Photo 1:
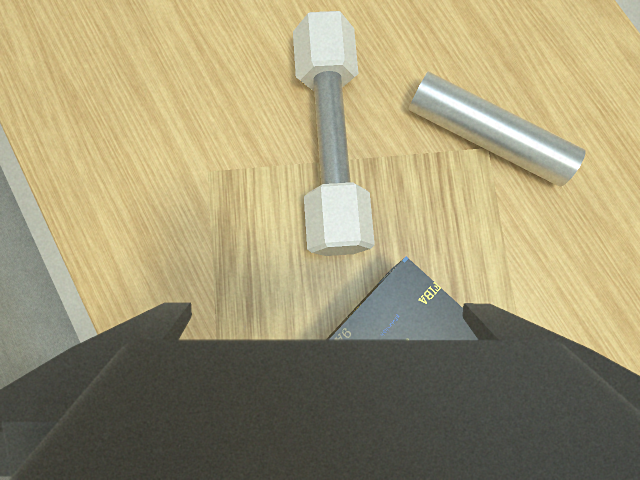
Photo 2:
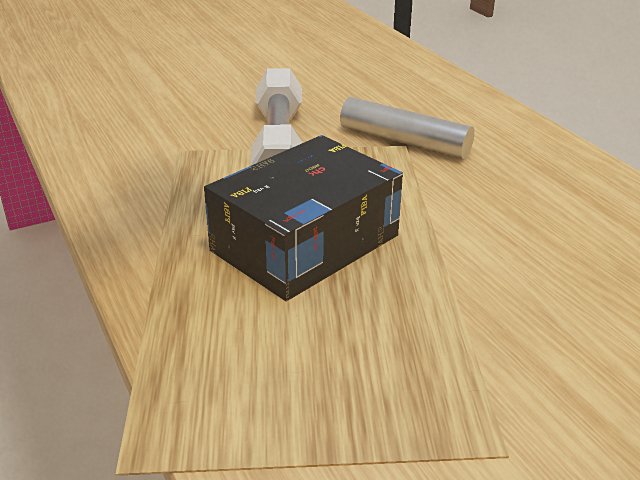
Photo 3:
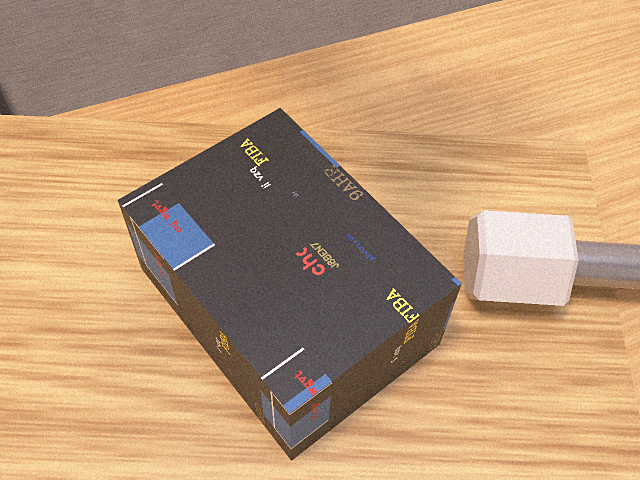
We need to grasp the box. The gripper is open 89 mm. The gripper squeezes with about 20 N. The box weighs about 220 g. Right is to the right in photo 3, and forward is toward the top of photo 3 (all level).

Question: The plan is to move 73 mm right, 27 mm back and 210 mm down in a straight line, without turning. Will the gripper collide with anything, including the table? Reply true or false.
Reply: false
